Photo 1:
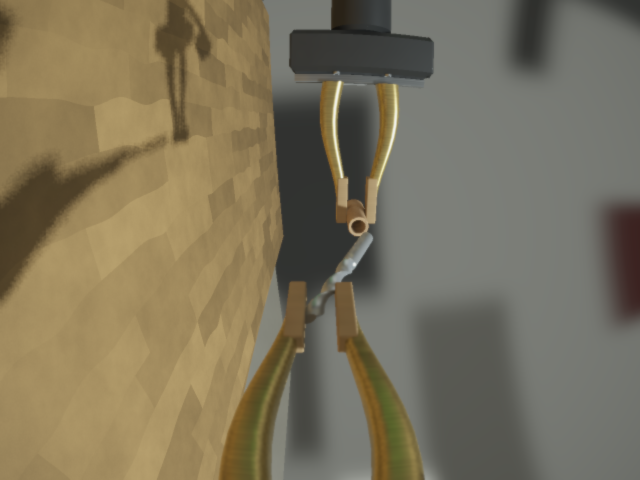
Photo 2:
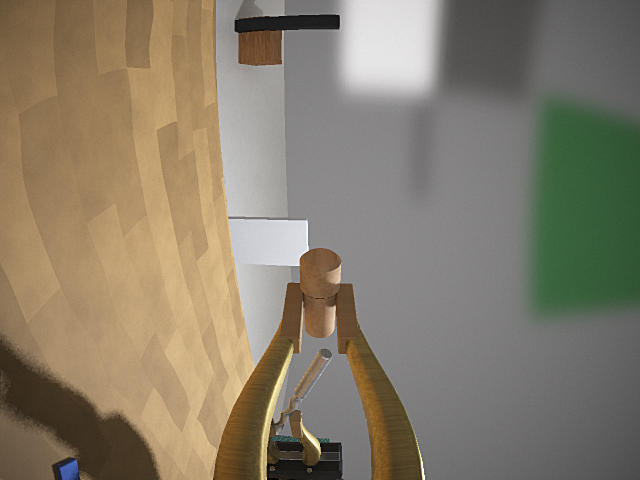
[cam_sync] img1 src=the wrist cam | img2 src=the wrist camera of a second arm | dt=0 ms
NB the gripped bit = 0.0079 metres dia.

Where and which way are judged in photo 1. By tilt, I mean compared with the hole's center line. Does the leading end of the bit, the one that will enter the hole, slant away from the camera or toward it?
away
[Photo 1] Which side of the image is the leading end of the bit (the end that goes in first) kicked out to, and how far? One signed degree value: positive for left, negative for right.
-20°
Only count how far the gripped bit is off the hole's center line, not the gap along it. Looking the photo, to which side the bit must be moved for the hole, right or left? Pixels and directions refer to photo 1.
Left
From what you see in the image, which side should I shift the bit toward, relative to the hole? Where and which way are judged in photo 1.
The left
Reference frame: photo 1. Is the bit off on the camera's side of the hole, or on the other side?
the other side
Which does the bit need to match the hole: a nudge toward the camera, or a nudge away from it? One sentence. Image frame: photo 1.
It needs a nudge toward the camera.
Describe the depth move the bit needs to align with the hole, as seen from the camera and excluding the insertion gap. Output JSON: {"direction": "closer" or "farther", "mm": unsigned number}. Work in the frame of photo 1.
{"direction": "closer", "mm": 1.2}
